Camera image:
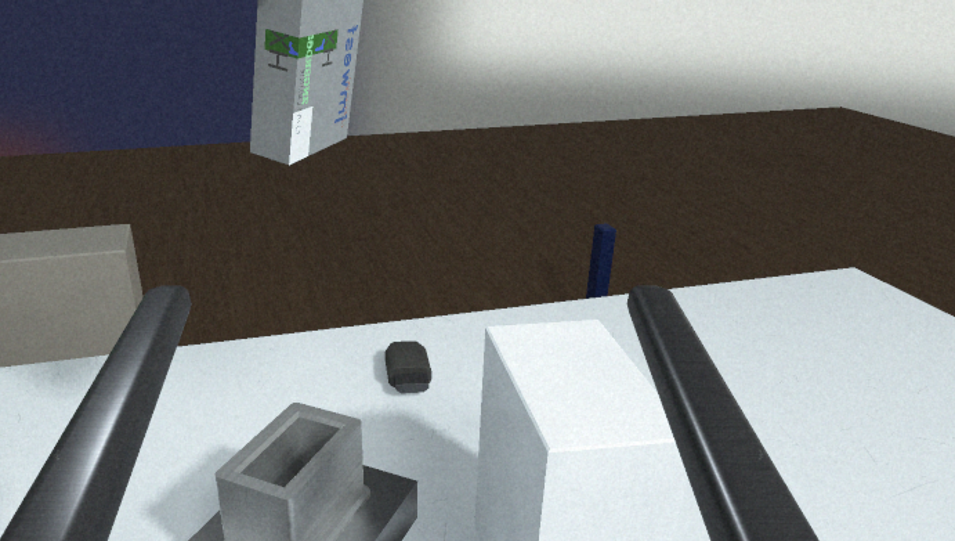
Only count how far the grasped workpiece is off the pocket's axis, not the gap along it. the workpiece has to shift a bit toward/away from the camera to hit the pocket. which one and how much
away, 8.1 mm

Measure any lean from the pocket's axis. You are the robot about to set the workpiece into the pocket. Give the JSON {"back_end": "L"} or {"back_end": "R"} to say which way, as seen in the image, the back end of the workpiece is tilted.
{"back_end": "R"}

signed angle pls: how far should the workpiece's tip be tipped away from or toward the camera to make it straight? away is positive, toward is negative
-5.9°

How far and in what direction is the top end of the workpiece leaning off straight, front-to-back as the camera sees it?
5.9° toward the camera

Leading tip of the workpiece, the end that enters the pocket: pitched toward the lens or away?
Away

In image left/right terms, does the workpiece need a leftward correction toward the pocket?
Yes

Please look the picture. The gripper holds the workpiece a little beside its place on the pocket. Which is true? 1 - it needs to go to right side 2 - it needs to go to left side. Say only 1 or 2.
2

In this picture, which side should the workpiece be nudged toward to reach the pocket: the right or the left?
It should be nudged toward the left.
